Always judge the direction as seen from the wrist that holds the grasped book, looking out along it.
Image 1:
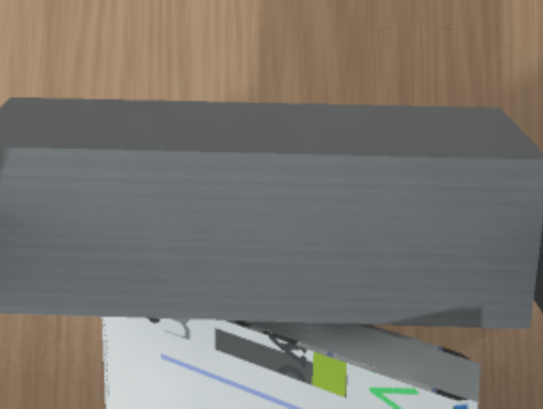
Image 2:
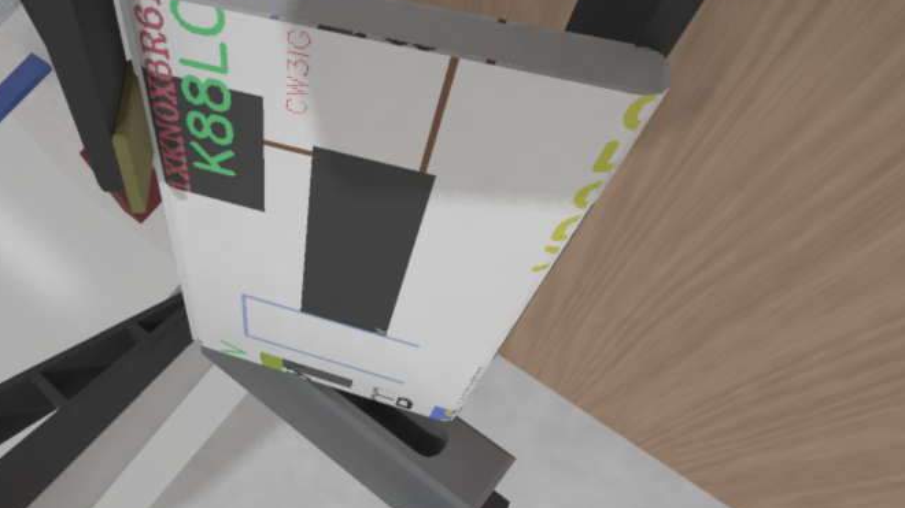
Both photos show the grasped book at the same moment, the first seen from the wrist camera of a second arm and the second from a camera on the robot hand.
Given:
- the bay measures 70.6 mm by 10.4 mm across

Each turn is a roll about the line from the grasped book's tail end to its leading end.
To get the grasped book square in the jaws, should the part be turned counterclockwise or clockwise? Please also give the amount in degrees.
Counterclockwise, 19.8°
